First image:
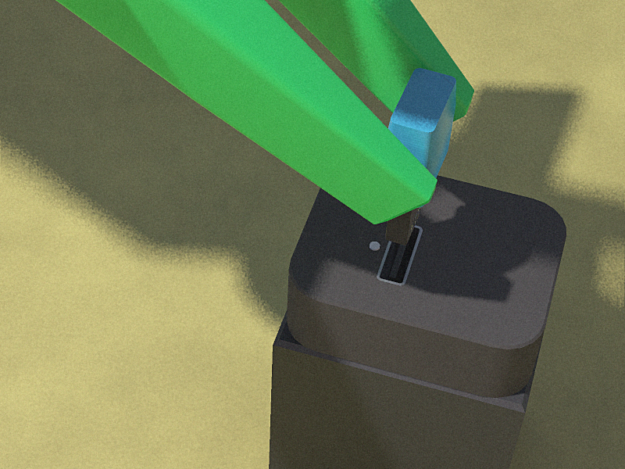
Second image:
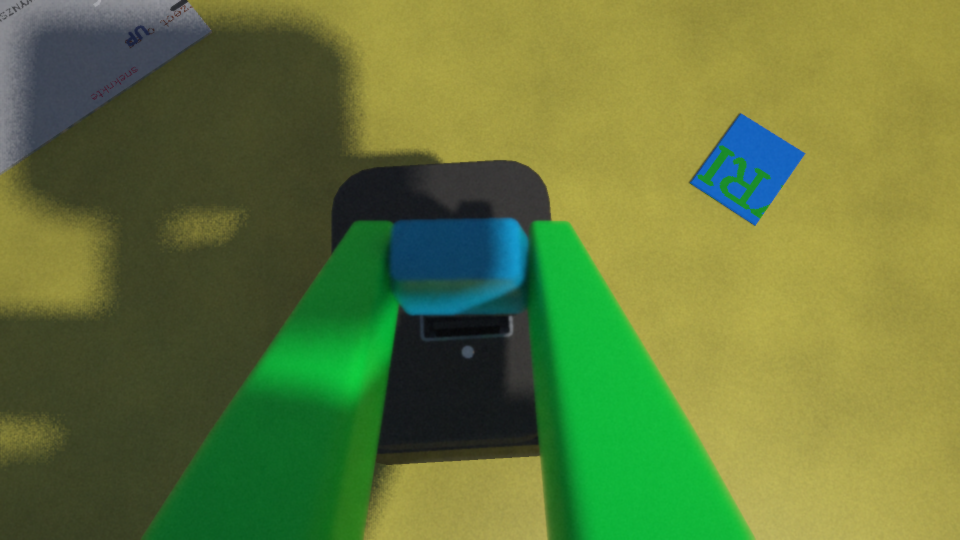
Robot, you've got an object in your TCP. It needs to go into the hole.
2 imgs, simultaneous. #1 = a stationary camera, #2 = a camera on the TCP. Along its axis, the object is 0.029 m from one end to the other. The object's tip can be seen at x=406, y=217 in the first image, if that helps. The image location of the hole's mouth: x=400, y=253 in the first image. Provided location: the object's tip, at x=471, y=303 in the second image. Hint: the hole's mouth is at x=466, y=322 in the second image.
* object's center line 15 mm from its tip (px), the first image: x=415, y=158
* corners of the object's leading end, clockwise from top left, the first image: x=407, y=189, x=428, y=195, x=405, y=246, x=384, y=240
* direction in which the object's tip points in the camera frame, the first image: [-0.05, 0.69, 0.73]
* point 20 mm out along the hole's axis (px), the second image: x=461, y=294
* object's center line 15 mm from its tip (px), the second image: x=463, y=278
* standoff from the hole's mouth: 11.6 mm
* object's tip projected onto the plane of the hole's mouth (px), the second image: x=473, y=319
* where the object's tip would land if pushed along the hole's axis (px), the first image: x=400, y=258
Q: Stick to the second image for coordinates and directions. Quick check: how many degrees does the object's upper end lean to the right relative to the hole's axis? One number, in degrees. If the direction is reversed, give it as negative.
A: -2
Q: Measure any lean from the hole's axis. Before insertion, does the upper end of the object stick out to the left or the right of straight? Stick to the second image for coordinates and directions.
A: left
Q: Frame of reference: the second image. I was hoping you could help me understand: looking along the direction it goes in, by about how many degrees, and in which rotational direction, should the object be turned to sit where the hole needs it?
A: 3° counterclockwise
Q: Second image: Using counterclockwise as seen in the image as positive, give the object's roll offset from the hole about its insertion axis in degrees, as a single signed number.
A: -3
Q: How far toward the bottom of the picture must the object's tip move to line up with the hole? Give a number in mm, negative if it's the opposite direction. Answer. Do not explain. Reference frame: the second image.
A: 0.5
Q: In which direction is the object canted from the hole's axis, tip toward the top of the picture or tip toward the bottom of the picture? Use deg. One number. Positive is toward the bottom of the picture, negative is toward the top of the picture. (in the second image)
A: 0
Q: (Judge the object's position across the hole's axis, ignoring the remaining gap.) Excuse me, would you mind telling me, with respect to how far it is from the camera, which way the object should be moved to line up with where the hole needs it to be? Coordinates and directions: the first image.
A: Farther from the camera
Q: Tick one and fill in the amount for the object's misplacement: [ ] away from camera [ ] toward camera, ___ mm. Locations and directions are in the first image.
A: Toward camera, 1.3 mm
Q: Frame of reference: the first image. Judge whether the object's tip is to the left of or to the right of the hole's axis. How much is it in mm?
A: right, 0.3 mm
